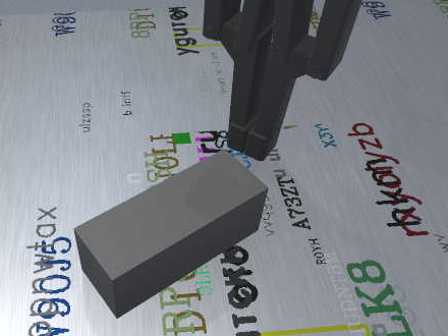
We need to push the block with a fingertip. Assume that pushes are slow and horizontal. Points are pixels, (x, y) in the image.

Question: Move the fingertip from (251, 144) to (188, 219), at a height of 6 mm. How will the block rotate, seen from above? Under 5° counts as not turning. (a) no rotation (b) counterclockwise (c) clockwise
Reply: a
